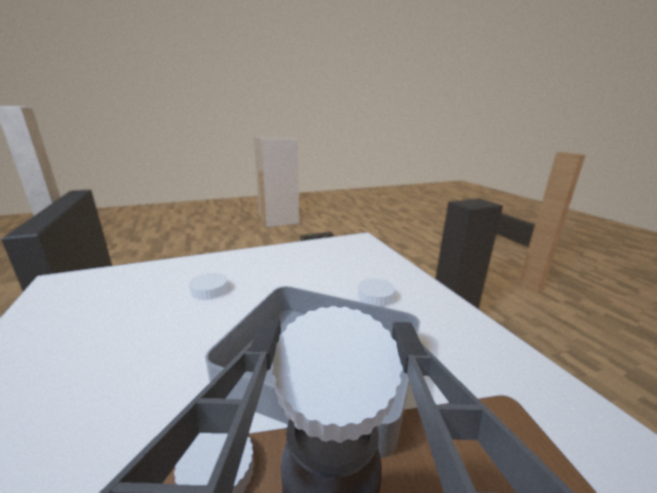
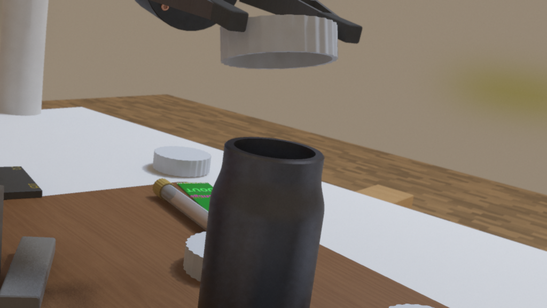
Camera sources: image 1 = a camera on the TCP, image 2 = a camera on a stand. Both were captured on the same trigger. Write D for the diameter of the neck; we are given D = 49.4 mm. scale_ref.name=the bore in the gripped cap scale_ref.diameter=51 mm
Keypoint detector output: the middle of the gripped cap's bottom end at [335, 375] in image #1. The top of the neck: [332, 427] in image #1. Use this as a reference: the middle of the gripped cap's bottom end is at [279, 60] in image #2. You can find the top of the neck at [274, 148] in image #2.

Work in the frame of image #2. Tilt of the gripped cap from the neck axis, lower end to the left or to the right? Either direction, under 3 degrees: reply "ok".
Right
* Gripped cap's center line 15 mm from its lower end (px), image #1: [336, 358]
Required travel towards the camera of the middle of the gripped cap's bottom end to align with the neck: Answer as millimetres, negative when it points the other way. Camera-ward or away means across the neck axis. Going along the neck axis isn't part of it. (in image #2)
+4.2
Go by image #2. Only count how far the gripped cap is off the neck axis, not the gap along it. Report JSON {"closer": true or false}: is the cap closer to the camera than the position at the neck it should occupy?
{"closer": false}
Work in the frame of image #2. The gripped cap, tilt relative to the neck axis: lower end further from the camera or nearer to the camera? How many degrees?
Nearer, 14 degrees
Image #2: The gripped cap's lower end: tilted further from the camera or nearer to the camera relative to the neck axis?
Nearer
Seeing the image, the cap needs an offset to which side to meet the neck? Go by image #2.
The right
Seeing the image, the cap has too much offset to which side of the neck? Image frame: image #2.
The left
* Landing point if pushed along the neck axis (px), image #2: [268, 145]
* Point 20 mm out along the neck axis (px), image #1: [333, 400]
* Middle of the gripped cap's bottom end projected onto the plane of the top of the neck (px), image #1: [333, 437]
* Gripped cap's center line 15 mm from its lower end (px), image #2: [278, 29]
